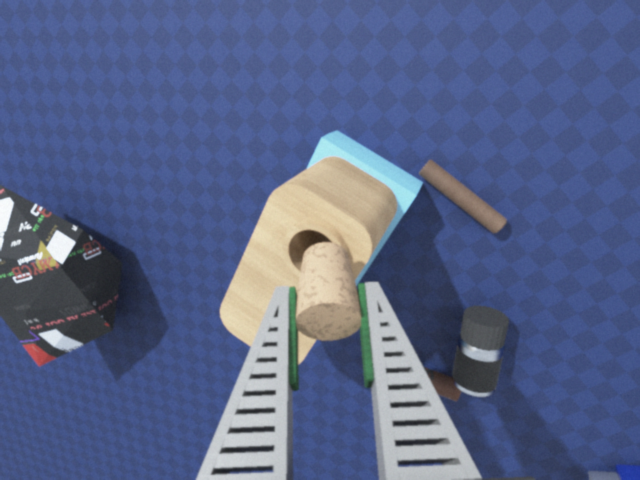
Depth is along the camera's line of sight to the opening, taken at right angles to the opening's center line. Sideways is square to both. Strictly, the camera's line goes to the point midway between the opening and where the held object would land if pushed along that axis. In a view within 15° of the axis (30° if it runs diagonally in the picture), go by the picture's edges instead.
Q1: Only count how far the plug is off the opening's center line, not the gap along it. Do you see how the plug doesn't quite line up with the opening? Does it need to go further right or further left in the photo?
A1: It needs to go further left.
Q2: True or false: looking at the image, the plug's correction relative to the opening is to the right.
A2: False
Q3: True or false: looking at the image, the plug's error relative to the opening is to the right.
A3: True
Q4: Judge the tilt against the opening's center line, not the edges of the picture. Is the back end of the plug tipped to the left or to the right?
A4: right
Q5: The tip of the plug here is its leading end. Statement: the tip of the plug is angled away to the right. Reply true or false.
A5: false
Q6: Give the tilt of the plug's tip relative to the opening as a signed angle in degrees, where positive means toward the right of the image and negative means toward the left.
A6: -29°
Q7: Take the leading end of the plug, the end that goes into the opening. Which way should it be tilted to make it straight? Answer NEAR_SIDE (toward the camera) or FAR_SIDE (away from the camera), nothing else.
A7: FAR_SIDE
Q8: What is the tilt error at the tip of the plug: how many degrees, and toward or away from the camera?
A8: 6° toward the camera
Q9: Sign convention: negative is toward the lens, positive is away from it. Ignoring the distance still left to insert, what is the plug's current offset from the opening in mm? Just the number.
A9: -5
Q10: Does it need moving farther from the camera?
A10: Yes.
